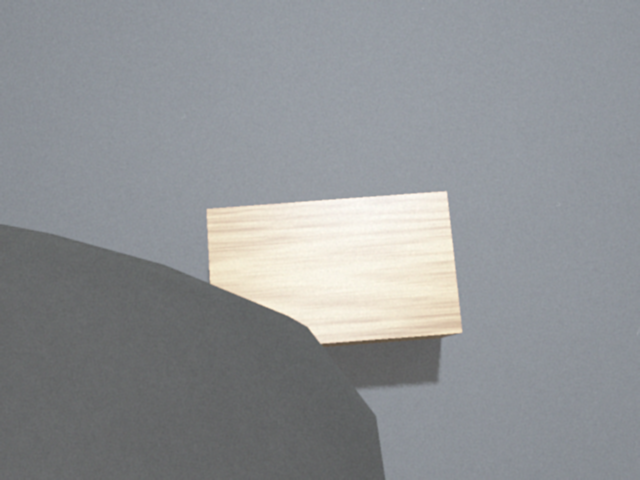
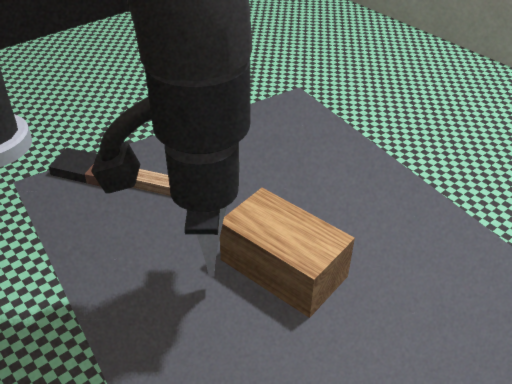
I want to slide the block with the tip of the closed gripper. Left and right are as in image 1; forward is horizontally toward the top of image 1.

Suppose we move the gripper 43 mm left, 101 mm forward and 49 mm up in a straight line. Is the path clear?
No.
